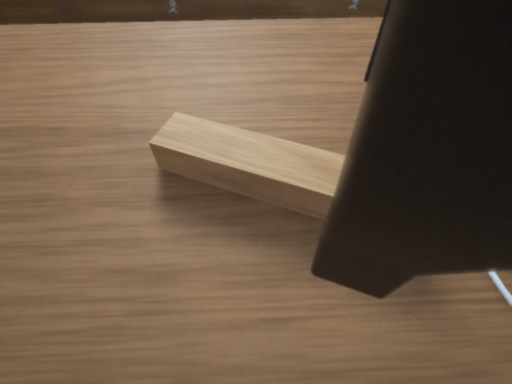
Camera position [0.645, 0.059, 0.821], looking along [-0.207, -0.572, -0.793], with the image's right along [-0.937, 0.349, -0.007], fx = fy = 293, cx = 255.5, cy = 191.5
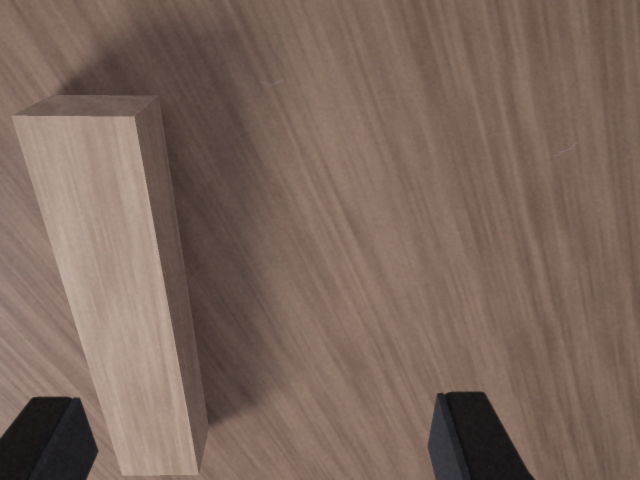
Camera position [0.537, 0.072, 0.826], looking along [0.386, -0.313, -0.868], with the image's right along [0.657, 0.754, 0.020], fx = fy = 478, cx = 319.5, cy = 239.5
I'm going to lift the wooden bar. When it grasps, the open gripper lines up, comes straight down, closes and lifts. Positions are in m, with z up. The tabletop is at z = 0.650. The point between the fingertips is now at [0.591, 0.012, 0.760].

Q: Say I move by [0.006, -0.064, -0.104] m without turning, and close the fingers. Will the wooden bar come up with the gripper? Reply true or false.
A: false

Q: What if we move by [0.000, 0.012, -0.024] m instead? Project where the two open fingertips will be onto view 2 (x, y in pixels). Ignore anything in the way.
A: [162, 316] and [451, 313]

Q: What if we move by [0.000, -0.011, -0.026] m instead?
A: [103, 361] and [373, 358]

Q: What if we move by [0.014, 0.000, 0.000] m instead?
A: [144, 456] and [467, 451]

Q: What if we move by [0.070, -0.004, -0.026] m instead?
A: [306, 472] and [528, 469]

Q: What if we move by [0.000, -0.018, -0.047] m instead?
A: [117, 319] and [348, 317]

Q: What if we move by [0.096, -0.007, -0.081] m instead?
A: [342, 386] and [501, 385]
